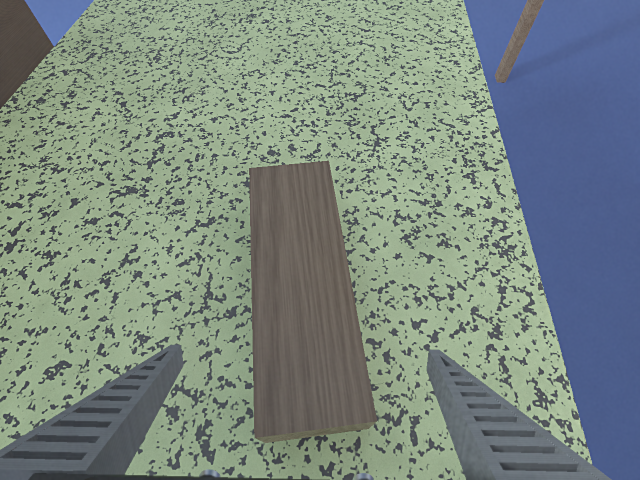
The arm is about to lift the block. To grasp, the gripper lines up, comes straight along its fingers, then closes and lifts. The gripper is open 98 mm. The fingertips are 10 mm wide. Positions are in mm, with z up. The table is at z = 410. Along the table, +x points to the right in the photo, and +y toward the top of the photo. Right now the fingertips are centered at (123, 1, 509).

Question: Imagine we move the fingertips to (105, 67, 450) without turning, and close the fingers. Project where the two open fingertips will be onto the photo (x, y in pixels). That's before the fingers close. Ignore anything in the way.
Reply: (206, 274) and (360, 276)

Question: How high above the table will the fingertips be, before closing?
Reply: 40 mm

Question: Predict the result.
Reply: It's held firmly, and lifts cleanly.

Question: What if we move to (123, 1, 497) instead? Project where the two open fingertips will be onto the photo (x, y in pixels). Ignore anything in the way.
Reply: (191, 362) and (420, 366)

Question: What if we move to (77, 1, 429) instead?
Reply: (149, 391) and (316, 394)

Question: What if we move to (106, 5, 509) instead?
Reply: (144, 343) and (385, 348)

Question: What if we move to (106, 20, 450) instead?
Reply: (193, 348) and (366, 352)
